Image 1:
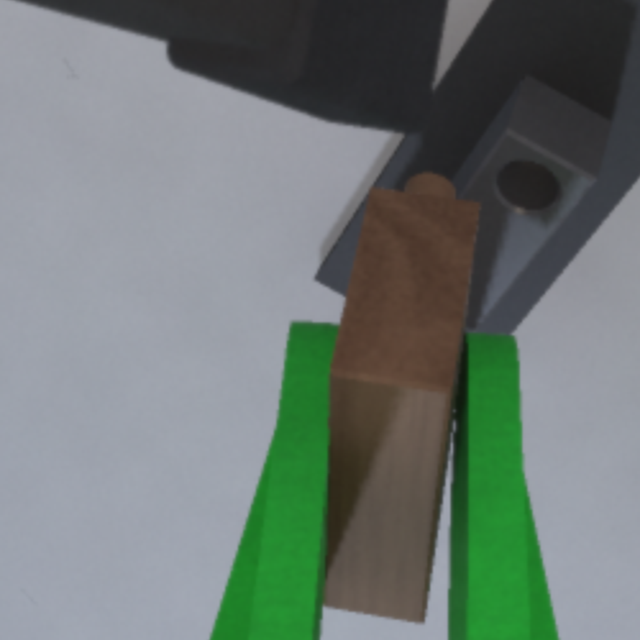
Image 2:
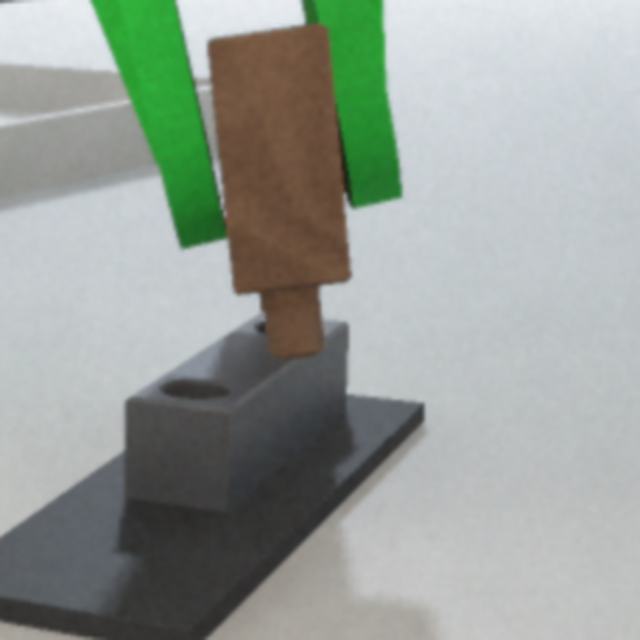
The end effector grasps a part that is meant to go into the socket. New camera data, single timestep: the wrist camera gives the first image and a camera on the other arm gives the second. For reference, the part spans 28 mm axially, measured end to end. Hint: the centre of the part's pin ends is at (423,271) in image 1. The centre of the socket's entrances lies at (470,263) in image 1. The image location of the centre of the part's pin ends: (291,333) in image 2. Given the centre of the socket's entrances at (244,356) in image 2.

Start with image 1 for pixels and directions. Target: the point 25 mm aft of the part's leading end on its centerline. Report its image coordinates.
(386,477)

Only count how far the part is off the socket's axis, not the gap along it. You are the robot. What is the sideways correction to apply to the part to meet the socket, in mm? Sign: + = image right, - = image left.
+4.2 mm

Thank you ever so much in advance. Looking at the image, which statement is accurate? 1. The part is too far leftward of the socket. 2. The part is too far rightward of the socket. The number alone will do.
1

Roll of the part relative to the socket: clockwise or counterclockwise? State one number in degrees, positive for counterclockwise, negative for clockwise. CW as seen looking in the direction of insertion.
22

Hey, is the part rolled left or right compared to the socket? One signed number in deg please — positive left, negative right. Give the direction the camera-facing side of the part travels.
22

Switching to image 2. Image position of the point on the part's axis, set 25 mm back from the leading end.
(264,68)

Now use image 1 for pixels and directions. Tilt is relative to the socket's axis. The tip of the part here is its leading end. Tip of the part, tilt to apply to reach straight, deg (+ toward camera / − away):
-4°

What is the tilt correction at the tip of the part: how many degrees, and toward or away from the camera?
4° away from the camera

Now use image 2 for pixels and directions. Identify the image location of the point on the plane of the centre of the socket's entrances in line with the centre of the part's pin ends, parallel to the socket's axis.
(290,354)

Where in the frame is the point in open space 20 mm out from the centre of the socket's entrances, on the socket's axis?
(249,147)

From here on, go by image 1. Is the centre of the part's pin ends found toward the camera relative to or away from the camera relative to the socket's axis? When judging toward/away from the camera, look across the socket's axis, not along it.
Away

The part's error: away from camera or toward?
Away from the camera.

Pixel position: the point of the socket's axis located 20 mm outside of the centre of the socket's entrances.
(421,404)

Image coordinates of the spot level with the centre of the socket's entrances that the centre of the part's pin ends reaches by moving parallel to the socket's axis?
(428,258)

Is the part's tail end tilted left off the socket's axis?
No

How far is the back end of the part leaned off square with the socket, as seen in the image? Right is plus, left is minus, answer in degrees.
8°

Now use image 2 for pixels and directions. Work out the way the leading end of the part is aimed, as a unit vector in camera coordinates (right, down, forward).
[0.14, 0.97, 0.20]

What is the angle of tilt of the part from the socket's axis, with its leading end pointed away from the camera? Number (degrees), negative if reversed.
-5

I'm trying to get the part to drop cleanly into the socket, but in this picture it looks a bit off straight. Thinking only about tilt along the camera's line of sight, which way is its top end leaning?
Away from the camera
